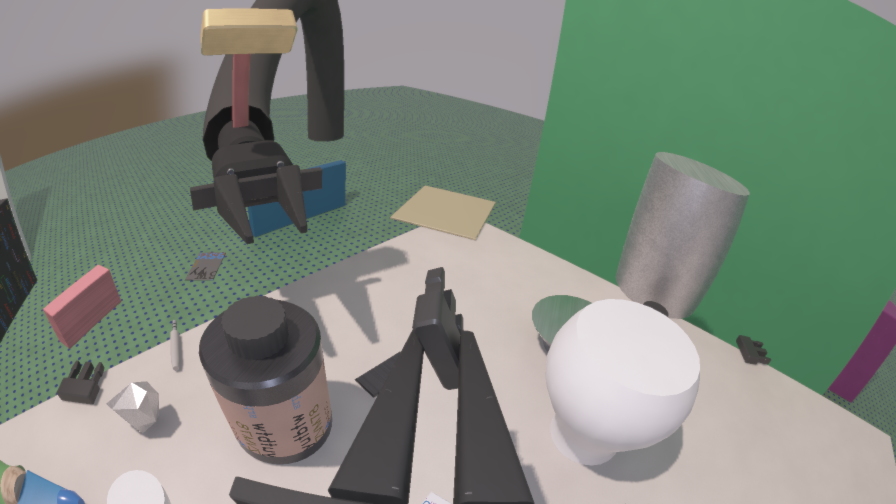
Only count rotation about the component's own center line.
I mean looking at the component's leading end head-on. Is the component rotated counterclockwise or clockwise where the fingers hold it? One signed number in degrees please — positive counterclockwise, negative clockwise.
-21
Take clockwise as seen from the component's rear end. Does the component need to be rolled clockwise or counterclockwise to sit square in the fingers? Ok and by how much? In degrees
21° clockwise
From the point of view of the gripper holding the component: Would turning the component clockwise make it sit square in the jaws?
Yes
